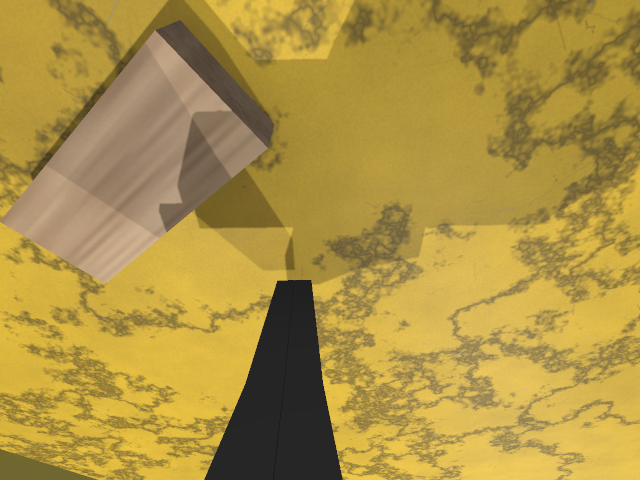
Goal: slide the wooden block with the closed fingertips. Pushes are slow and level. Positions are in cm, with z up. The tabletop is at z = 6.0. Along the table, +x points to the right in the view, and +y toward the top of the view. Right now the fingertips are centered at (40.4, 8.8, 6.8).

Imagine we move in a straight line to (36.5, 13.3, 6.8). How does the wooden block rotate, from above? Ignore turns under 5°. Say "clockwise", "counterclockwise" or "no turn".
no turn

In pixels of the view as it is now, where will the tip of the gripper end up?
(155, 186)

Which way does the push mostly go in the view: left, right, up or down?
left

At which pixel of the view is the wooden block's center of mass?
(136, 173)

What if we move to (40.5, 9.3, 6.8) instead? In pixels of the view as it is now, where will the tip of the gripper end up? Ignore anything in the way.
(295, 281)

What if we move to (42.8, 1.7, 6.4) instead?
(346, 380)
